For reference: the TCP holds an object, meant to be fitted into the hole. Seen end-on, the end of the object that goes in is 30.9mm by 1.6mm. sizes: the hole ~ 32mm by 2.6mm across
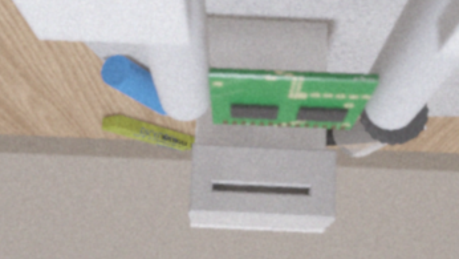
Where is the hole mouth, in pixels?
(260, 188)

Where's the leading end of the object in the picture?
(281, 123)

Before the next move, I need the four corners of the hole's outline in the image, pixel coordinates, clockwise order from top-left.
(212, 182), (309, 186), (309, 194), (212, 190)

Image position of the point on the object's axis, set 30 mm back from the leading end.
(291, 85)

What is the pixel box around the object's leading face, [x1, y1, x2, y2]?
[212, 117, 350, 129]

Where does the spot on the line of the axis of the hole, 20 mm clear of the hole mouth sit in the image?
(264, 178)

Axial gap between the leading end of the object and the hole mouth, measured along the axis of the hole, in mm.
Hard to tell when looking along the axis: roughly 79 to 107 mm. A side view would help.

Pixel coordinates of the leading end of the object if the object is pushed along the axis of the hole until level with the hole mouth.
(261, 184)

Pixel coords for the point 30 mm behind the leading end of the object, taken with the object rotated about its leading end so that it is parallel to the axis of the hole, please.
(293, 86)

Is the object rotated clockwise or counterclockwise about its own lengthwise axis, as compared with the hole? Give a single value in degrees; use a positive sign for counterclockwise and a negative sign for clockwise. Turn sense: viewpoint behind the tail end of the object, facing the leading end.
0

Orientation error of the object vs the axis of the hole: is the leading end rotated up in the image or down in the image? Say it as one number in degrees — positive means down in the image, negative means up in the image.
0

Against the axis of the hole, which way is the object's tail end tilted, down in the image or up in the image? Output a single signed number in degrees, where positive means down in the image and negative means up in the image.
0

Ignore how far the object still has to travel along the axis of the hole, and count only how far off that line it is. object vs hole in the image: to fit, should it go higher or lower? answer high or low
low

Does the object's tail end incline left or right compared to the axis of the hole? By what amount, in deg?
left, 1 degree

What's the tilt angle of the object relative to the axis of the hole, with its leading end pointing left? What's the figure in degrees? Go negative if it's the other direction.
-1

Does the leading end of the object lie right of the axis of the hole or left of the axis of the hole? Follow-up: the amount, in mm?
0 mm
